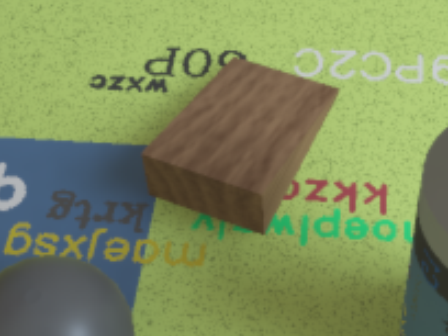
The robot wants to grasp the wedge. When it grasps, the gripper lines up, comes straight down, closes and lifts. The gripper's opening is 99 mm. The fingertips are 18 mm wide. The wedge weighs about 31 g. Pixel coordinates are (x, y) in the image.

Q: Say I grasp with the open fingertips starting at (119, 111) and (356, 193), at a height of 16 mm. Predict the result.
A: It's held firmly, and lifts cleanly.
